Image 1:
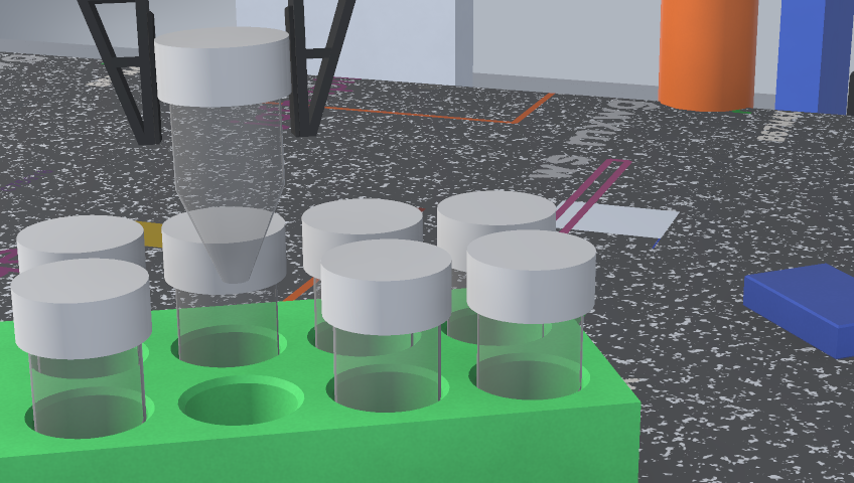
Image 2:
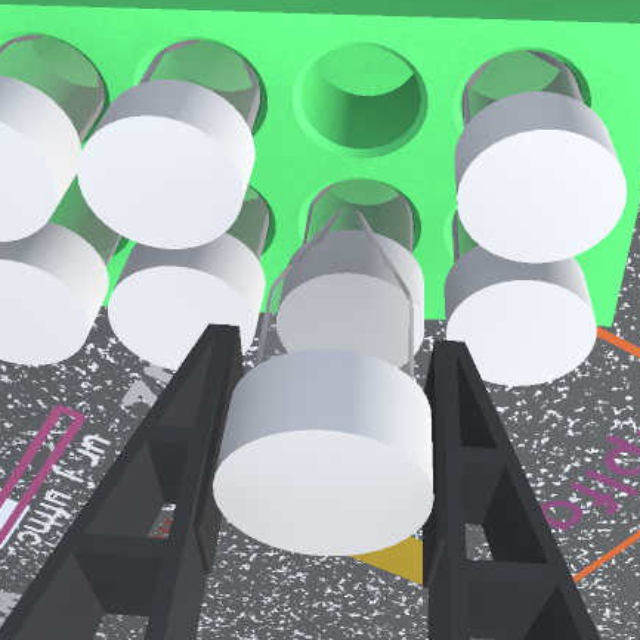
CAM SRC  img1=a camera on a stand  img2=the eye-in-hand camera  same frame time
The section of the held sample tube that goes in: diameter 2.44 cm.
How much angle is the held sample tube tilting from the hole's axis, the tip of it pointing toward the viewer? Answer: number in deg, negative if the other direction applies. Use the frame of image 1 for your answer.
2.0

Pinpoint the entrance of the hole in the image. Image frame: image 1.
(241, 399)

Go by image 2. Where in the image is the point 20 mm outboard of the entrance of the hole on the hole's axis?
(353, 157)

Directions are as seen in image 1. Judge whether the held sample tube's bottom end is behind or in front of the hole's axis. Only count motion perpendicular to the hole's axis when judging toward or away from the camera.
behind

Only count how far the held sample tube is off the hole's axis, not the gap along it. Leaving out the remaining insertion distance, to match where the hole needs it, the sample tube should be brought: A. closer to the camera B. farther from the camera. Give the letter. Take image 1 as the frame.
A

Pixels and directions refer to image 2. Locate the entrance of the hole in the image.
(360, 102)

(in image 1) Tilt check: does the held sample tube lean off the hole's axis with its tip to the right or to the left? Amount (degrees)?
0.8° right

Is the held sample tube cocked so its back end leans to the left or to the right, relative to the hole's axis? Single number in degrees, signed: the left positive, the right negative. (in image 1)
0.8

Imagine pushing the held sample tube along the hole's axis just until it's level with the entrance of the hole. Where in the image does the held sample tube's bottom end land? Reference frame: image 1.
(239, 379)

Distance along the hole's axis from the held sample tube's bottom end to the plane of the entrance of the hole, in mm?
25 mm

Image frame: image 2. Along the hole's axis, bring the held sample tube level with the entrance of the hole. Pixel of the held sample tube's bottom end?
(356, 147)

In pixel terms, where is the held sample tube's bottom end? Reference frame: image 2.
(348, 220)

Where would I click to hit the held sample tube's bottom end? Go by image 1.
(235, 279)

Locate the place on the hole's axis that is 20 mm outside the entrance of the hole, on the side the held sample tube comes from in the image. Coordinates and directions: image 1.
(237, 316)

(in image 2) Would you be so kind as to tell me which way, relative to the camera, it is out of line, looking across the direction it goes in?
Away from the camera

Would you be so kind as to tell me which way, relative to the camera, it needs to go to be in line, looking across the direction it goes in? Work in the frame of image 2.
Toward the camera
